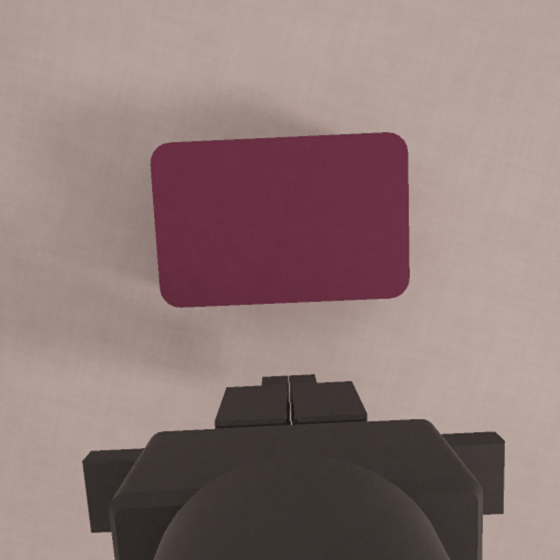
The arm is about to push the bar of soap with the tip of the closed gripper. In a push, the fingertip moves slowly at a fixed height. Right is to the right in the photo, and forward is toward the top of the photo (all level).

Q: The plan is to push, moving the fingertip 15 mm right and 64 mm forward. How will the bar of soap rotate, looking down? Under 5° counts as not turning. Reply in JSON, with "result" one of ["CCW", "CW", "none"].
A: {"result": "CCW"}
